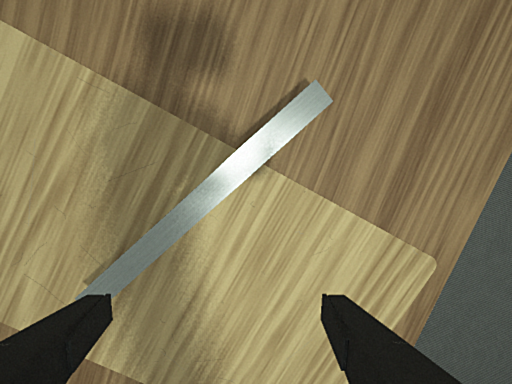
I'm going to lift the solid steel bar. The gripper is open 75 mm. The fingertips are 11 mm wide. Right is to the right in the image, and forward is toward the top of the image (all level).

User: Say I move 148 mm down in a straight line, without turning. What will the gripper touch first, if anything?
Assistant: The solid steel bar
